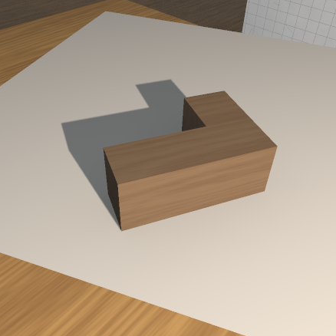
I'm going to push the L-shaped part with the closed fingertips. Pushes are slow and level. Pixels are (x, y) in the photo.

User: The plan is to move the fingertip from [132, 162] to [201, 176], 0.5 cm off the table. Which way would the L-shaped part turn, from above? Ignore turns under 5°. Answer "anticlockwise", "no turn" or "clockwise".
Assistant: anticlockwise
